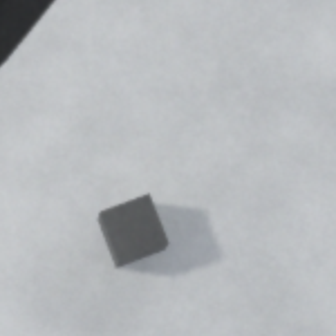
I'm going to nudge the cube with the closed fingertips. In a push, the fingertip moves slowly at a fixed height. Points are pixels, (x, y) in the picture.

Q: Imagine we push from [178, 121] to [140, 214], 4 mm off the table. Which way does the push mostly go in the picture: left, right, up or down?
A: down

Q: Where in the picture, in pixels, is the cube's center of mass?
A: [132, 231]

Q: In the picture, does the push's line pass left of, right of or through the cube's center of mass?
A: Through it

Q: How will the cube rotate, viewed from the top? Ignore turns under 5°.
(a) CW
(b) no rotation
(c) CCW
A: b
